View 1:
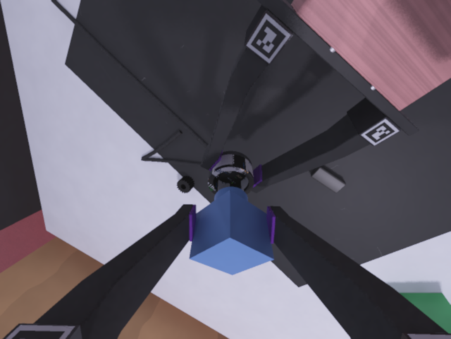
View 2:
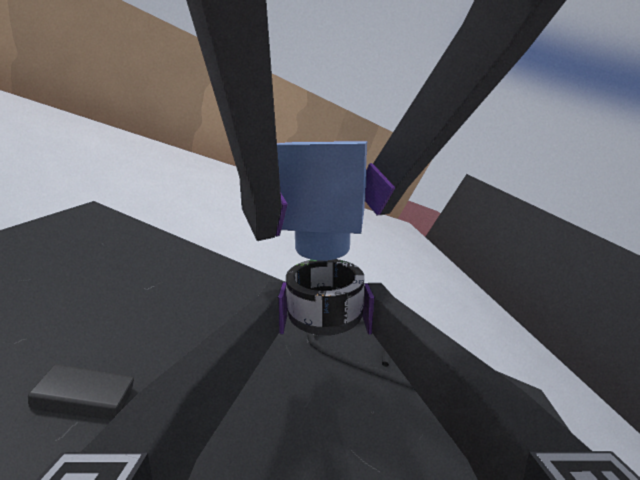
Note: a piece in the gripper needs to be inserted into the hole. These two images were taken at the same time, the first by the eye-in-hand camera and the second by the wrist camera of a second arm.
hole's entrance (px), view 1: [230, 184]
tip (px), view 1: [230, 197]
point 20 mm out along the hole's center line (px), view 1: [230, 201]
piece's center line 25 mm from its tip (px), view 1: [231, 222]
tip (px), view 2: [322, 249]
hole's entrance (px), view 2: [324, 274]
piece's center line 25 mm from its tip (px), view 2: [322, 203]
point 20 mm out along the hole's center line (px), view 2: [324, 240]
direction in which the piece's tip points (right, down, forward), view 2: [0.01, 0.93, 0.36]
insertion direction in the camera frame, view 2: [0.01, 0.93, 0.36]
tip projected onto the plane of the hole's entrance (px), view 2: [322, 273]
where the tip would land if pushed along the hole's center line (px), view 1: [230, 185]
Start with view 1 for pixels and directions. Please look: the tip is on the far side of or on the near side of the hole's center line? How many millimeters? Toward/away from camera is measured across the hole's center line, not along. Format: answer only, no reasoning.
1.9 mm to the far side
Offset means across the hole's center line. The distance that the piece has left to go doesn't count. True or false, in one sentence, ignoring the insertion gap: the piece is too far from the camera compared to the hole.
True, it is too far from the camera.
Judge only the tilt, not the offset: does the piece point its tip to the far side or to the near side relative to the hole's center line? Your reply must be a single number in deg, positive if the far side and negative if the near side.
0.0
